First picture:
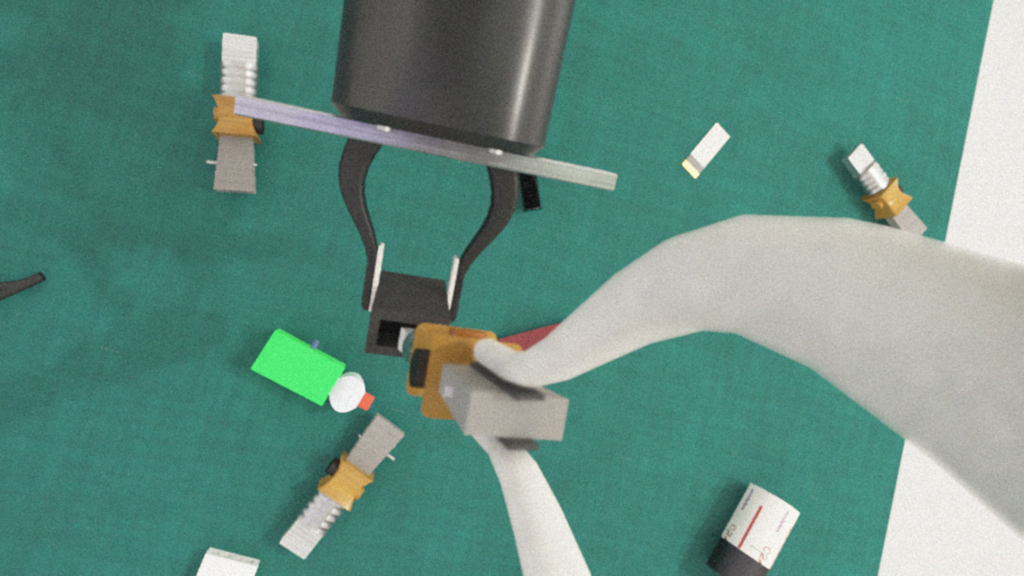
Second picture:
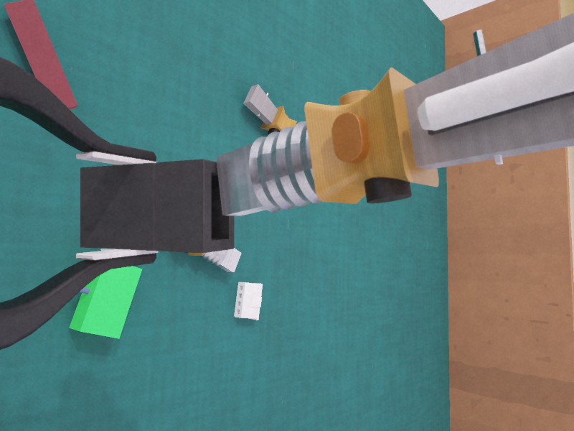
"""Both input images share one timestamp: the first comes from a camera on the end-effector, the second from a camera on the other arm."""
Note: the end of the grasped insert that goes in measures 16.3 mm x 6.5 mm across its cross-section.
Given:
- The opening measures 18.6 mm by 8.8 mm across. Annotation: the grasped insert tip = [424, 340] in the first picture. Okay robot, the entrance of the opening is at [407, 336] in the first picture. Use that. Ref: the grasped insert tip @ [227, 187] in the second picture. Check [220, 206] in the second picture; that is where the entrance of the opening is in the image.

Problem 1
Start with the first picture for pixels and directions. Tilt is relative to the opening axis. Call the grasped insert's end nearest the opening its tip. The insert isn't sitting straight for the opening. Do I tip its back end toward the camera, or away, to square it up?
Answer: Away
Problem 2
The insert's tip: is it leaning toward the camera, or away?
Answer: away
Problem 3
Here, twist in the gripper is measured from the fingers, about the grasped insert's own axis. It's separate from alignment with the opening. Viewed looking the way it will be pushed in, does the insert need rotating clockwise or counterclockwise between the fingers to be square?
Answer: counterclockwise
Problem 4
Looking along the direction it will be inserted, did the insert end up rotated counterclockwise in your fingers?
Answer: No
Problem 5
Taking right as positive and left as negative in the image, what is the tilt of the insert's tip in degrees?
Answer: -11°
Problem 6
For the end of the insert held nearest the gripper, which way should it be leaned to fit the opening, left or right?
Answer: left
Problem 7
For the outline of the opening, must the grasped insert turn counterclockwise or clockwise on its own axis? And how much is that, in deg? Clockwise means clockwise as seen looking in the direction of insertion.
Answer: 1° counterclockwise
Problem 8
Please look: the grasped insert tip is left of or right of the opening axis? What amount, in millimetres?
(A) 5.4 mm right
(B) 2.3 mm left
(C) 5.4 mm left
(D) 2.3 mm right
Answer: A
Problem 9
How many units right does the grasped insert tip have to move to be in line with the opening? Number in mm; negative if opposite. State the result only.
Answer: -5.4
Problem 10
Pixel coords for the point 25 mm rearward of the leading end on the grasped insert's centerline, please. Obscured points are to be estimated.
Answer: [443, 355]
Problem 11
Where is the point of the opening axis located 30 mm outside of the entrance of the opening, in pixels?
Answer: [404, 377]
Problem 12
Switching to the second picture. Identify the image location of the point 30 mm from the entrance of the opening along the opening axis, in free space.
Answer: [321, 205]
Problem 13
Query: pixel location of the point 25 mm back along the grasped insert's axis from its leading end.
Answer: [299, 165]
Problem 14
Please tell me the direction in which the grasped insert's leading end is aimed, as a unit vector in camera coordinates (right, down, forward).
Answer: [-0.78, 0.16, 0.61]
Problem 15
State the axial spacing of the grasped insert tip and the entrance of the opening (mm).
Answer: 2.6
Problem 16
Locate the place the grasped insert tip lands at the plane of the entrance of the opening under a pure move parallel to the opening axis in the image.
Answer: [219, 187]
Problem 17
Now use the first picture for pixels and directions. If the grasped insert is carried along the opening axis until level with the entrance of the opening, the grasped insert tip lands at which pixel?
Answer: [424, 337]
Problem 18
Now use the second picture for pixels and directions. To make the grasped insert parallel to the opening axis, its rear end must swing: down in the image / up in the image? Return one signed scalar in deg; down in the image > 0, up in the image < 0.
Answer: +10
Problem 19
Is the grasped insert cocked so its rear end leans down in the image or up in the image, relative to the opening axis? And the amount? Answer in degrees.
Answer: 10° up
